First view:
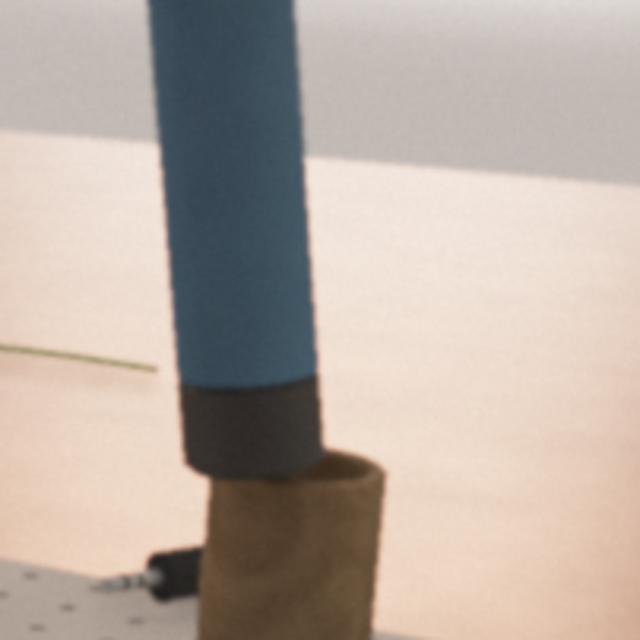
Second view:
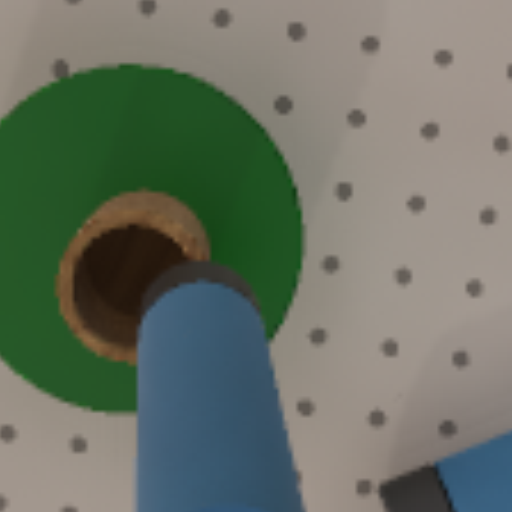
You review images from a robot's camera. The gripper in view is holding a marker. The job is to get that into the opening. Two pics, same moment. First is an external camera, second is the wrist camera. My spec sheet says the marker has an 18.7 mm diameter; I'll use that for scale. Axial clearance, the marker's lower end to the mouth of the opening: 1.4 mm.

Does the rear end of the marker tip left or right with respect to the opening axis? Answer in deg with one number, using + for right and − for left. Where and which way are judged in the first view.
-9

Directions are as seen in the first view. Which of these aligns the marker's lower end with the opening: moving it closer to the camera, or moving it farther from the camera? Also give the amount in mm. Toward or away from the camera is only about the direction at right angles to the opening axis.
9.5 mm farther

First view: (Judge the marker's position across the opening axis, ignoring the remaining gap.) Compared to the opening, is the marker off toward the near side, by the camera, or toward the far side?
Toward the near side, 9.5 mm.

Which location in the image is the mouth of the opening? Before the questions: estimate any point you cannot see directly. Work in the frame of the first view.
(298, 462)

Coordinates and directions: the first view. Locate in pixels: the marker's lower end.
(254, 464)

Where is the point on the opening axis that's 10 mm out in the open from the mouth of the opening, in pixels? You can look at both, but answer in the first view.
(304, 389)

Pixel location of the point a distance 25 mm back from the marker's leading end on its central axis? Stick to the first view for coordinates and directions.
(240, 274)

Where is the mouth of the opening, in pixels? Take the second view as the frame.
(133, 287)

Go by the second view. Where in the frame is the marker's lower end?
(199, 317)

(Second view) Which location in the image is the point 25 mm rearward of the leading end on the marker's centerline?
(204, 372)

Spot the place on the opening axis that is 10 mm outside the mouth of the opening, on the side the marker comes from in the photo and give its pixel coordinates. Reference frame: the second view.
(130, 296)

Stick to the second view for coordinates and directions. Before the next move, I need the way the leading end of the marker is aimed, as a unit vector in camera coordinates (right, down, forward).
[-0.15, -0.34, 0.93]

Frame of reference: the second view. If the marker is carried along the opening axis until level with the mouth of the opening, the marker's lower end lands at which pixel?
(199, 316)

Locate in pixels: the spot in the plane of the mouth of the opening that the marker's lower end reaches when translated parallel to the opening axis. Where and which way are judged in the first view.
(253, 475)

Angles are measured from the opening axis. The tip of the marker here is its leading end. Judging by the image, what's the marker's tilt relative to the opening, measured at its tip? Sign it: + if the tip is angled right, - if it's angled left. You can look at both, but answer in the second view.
-2°

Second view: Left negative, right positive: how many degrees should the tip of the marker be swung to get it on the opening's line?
2°
